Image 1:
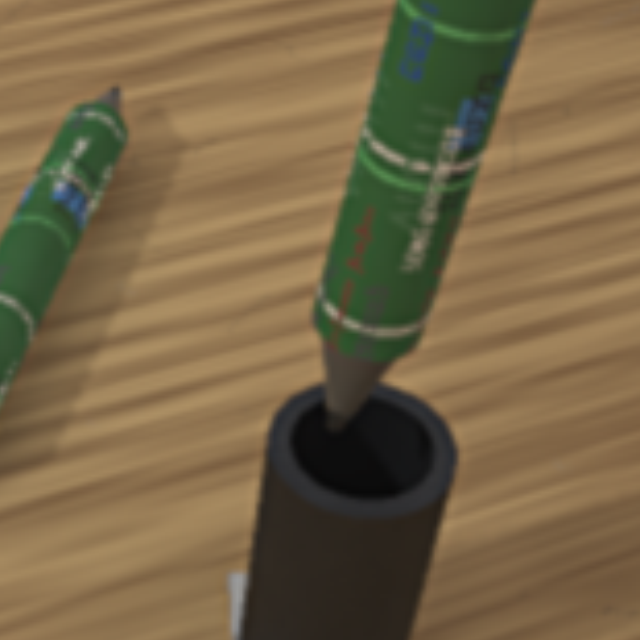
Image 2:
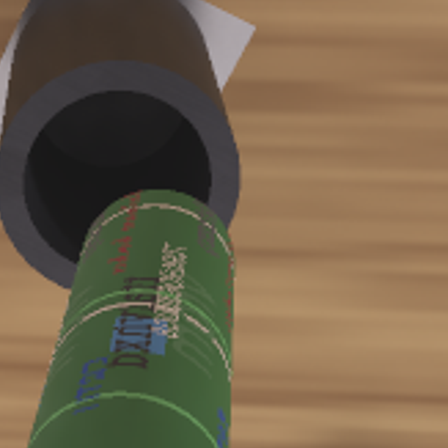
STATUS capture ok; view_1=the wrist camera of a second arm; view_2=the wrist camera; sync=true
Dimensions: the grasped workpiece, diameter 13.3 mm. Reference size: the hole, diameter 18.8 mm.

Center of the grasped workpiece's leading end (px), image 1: (334, 428)
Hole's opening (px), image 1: (362, 446)
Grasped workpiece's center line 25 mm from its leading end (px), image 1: (382, 273)
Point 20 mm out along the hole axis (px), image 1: (386, 330)
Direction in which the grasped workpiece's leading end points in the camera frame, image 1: [-0.09, 0.67, 0.74]
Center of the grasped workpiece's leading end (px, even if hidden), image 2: (166, 202)
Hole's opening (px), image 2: (116, 183)
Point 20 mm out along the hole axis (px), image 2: (121, 253)
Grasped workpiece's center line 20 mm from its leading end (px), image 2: (156, 273)
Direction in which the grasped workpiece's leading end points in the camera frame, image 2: [0.16, -0.47, 0.87]
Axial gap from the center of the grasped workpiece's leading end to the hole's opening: 5.0 mm
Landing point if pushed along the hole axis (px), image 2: (164, 186)
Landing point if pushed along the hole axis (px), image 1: (329, 455)
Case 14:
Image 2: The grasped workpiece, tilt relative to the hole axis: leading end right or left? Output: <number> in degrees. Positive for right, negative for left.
5
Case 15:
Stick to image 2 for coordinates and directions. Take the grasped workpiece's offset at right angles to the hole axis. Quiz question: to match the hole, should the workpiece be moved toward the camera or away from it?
Toward it
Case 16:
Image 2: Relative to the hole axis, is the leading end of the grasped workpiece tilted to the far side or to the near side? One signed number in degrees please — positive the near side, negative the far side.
-1
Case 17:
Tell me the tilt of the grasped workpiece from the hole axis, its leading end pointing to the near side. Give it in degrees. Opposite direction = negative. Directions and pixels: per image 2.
-1
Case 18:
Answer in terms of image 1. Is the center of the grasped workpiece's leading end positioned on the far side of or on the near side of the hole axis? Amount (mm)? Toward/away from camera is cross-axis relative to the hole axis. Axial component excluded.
2.8 mm to the near side
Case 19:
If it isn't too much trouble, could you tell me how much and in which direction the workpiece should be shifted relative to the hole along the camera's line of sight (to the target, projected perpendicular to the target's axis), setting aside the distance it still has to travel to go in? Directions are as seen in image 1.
2.8 mm away from the camera
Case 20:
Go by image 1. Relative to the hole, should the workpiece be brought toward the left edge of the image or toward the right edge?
It should be brought toward the right edge.
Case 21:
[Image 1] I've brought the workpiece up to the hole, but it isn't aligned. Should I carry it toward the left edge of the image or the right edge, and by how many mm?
The right edge, 3.8 mm
